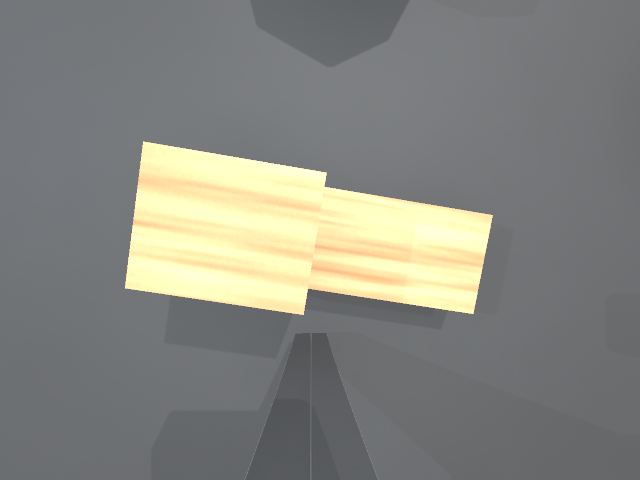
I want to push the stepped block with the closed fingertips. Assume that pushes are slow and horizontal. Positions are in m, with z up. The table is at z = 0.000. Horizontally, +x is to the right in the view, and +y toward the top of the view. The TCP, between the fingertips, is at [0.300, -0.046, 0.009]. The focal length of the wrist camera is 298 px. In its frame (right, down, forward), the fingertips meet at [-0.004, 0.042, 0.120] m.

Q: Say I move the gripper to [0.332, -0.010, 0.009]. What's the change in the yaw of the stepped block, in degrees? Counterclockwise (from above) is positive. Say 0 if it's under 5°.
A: 22

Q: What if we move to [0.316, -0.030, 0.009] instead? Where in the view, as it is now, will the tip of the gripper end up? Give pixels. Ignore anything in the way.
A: [350, 305]

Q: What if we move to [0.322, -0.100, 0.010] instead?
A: [363, 472]

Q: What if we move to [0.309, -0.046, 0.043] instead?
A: [342, 392]
